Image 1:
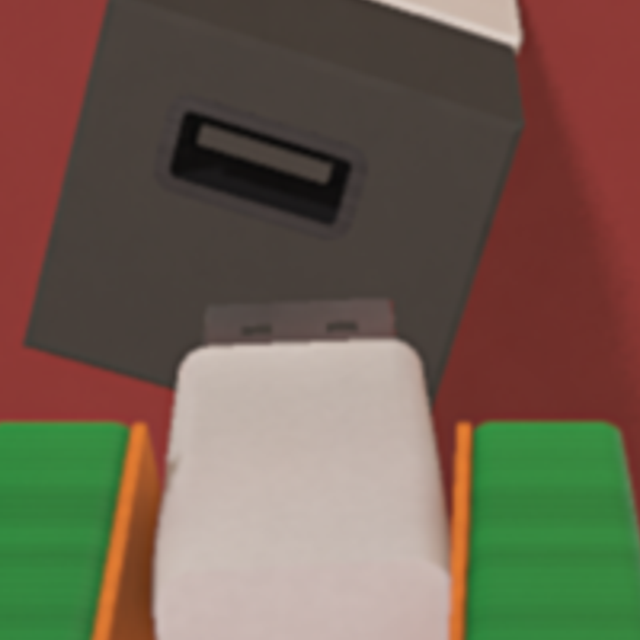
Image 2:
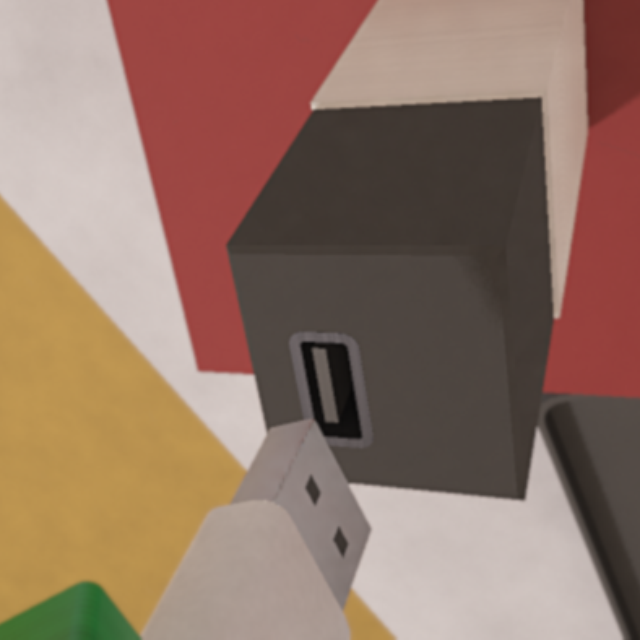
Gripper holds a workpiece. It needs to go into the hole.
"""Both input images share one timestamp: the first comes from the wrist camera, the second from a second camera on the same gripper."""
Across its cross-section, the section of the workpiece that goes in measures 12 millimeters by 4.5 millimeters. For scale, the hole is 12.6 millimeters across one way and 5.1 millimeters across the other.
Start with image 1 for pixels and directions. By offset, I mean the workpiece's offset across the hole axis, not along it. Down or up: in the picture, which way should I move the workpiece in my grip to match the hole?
up

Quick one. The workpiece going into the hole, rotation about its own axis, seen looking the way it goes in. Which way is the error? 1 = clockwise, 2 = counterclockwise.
2

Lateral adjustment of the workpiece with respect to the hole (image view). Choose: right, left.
Left

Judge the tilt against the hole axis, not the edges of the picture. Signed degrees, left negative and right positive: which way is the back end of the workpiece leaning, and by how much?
+4°
